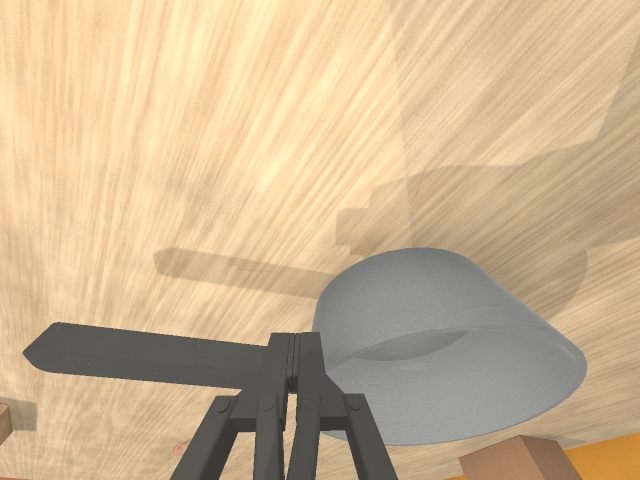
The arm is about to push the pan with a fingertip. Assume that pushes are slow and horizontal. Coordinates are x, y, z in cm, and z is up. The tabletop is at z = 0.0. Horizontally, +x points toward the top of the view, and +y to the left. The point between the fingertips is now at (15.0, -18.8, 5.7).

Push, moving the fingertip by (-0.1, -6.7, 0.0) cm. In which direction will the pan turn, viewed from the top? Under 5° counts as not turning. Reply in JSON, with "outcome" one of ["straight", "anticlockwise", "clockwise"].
{"outcome": "clockwise"}

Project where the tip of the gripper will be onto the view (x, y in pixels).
(440, 340)
